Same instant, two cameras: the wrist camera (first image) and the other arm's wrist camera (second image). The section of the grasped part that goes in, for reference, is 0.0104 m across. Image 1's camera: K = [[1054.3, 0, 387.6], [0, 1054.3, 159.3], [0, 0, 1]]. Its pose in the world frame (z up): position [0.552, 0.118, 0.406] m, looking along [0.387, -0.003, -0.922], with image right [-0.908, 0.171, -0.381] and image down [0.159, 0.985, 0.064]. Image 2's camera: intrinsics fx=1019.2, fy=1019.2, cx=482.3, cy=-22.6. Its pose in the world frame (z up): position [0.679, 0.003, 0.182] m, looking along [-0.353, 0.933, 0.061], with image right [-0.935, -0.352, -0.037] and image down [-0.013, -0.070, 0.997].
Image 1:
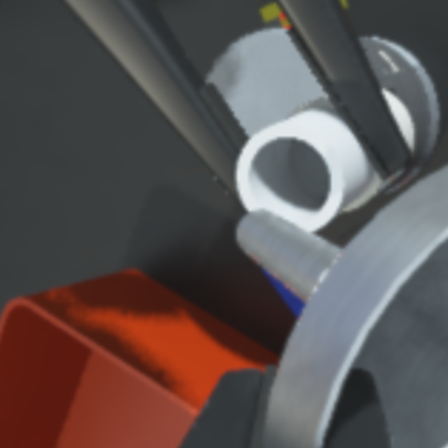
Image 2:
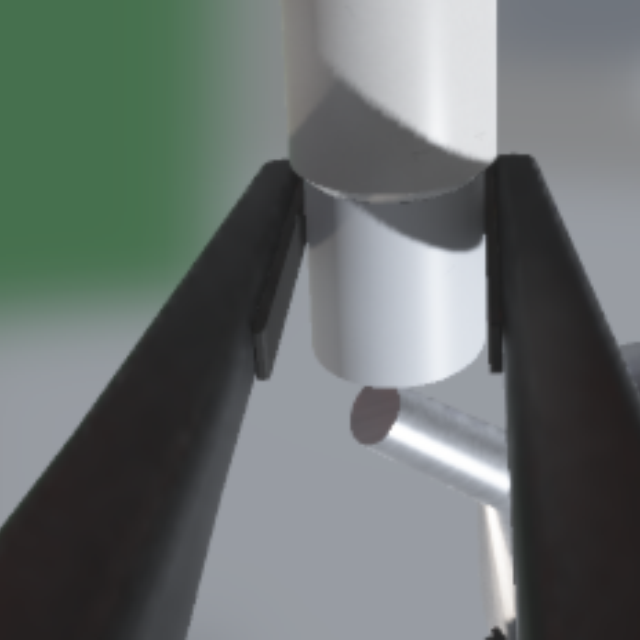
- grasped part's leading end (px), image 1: [258, 231]
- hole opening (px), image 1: [289, 179]
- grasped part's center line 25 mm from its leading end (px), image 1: [327, 279]
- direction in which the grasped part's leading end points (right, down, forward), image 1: [-0.53, -0.24, 0.82]
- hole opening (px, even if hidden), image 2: [399, 334]
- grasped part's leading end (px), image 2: [374, 411]
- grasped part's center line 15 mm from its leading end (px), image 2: [444, 443]
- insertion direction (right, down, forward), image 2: [-0.01, -0.97, -0.23]
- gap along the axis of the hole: 14.1 mm
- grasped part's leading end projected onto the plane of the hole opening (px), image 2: [371, 312]
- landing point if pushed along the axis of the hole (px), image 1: [287, 212]

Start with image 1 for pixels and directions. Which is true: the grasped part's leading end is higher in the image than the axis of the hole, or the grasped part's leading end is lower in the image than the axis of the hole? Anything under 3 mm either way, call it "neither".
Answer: lower

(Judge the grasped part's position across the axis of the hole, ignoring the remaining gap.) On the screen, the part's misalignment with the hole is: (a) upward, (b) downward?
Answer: (b) downward

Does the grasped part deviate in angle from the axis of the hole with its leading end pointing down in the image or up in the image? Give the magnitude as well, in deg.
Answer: up, 4.4°

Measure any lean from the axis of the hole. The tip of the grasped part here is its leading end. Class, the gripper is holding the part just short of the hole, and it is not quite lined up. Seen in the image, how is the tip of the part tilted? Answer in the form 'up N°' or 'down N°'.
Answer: up 4.4°

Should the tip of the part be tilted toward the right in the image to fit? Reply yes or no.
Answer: yes

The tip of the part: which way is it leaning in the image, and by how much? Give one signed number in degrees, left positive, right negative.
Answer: 46.8°
